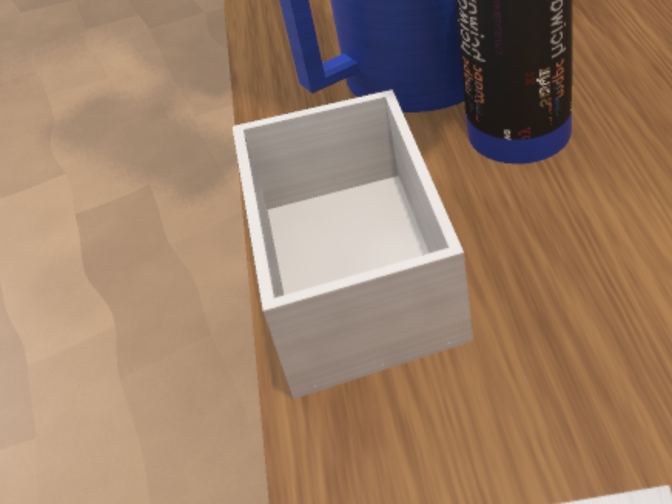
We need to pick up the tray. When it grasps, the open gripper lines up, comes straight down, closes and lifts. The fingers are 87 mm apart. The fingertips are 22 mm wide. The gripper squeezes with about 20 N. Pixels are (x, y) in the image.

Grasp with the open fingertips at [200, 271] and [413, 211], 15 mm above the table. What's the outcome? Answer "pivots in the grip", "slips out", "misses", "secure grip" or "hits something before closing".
hits something before closing
